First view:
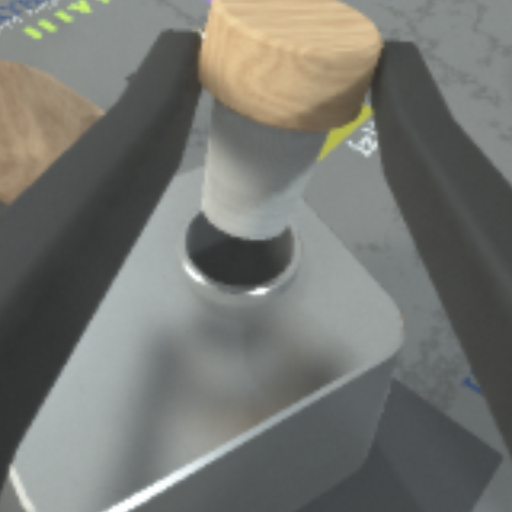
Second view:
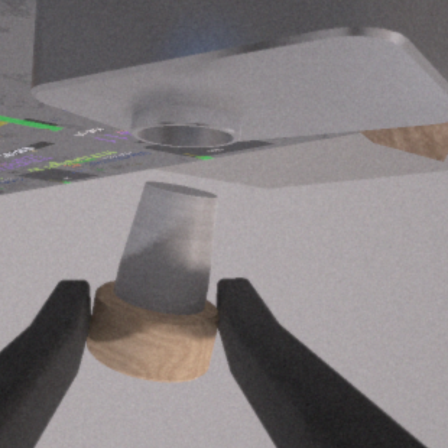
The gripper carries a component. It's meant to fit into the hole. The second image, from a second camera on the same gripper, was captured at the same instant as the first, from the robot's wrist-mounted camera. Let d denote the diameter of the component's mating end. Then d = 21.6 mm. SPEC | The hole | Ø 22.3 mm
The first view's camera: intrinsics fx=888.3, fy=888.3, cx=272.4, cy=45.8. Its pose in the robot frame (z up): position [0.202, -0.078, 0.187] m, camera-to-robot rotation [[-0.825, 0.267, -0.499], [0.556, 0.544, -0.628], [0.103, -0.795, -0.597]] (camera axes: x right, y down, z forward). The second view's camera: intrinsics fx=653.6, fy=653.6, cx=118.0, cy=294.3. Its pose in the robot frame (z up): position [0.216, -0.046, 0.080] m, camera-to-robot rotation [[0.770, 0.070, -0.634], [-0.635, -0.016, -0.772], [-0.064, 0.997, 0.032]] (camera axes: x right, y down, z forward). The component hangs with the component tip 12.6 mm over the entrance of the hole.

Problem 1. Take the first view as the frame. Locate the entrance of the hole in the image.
(240, 241)
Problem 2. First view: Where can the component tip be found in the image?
(244, 212)
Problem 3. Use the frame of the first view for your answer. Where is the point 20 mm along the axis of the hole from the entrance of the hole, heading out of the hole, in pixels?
(248, 170)
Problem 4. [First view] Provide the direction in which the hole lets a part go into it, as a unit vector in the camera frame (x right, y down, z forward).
[-0.10, 0.80, 0.60]
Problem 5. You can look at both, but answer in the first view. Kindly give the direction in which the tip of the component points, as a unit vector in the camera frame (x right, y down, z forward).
[-0.24, 0.90, 0.38]
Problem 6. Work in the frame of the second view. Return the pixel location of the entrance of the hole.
(185, 136)
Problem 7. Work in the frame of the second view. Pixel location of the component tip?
(181, 189)
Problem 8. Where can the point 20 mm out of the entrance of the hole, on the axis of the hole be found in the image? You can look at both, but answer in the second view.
(179, 223)
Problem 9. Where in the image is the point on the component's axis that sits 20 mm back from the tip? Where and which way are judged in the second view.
(164, 273)
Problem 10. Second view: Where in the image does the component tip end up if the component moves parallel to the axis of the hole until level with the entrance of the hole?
(185, 133)
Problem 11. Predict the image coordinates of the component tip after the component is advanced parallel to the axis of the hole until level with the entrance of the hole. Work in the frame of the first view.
(239, 255)
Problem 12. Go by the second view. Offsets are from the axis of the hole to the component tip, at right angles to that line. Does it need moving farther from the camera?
Yes.
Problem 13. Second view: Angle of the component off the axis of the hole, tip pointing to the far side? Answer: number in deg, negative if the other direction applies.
-14.0
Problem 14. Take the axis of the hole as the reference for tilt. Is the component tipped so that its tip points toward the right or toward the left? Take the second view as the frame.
Its tip points toward the right.
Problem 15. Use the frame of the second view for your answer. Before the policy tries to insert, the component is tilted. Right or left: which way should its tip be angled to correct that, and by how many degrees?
Left, 8.0 degrees
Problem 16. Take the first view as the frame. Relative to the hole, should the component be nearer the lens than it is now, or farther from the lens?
Farther
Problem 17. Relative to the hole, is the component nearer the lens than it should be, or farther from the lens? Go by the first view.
Nearer
